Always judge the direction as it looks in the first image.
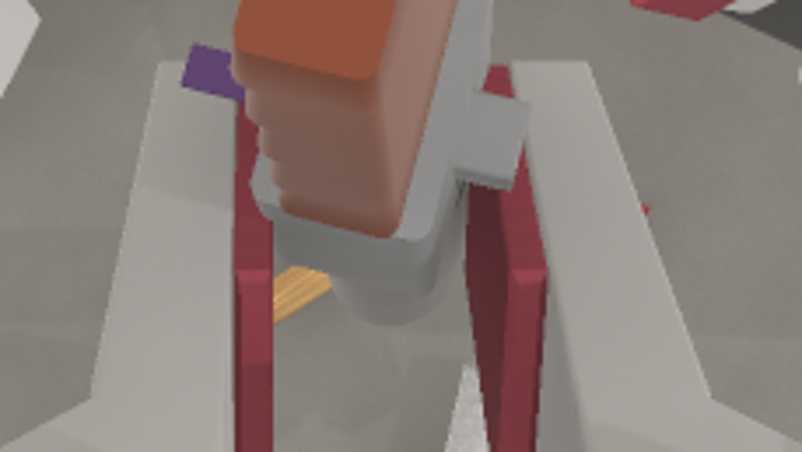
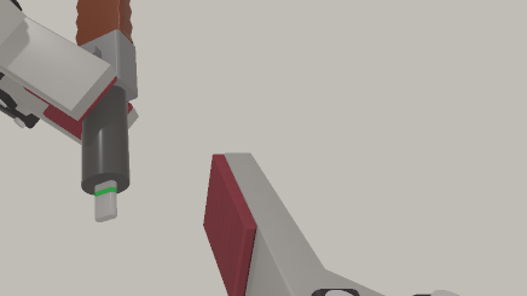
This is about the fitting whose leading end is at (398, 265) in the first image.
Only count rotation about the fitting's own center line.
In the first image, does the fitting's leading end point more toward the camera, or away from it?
away
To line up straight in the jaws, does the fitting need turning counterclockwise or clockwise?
counterclockwise
